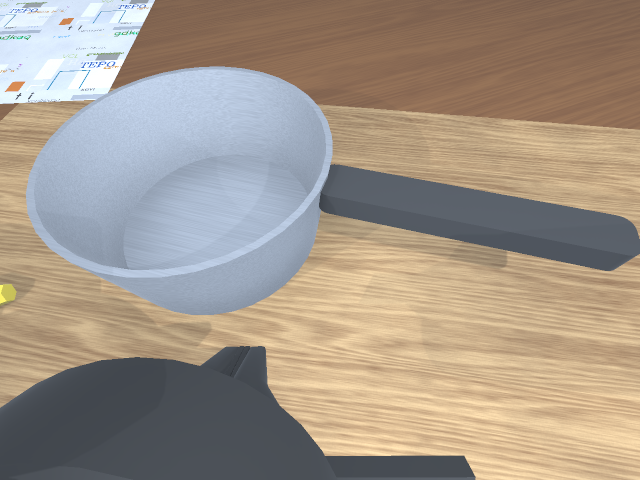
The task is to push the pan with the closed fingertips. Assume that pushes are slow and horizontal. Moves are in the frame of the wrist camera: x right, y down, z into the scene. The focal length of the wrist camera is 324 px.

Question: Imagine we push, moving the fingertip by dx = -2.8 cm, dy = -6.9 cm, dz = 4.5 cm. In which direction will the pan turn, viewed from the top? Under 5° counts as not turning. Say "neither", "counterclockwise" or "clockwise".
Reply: neither
